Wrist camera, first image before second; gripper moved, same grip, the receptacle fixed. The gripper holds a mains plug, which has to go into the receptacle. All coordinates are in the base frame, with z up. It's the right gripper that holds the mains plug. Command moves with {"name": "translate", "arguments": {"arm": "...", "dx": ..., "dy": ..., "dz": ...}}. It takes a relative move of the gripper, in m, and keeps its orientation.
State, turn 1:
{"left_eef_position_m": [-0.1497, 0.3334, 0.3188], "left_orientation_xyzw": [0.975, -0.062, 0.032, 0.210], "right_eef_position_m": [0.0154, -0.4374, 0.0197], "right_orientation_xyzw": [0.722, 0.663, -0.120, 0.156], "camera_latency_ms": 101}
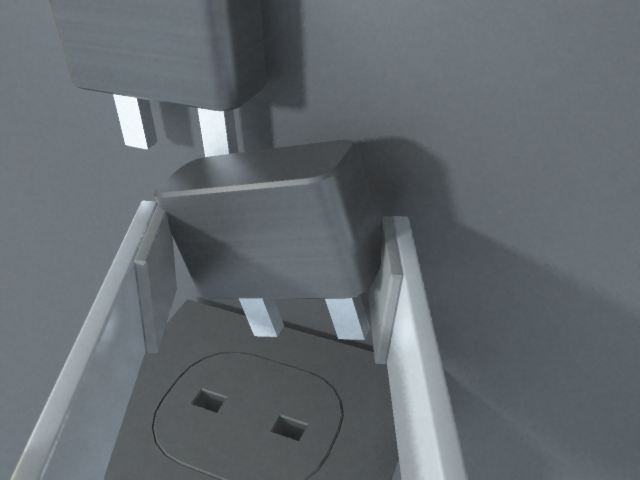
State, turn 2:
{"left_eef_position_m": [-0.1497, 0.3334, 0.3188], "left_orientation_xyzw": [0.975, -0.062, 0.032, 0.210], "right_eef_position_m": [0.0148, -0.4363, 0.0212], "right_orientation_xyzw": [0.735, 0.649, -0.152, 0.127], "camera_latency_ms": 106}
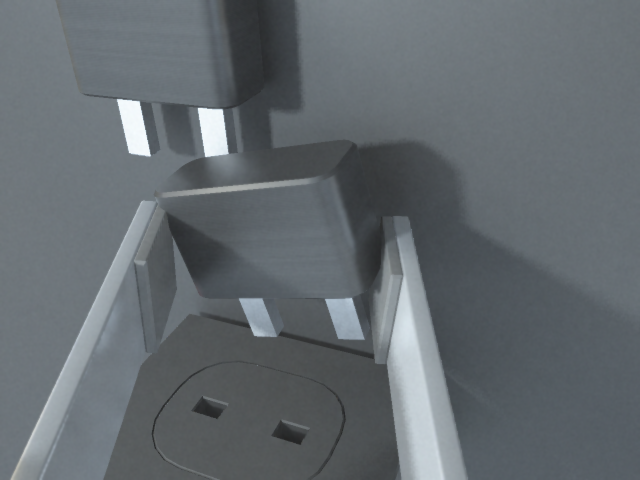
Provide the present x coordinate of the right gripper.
0.0148 m

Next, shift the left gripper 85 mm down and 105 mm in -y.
{"name": "translate", "arguments": {"arm": "left", "dx": 0.0000, "dy": -0.1050, "dz": -0.0850}}

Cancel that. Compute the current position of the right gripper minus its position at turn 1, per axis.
[-0.0006, 0.0011, 0.0015]
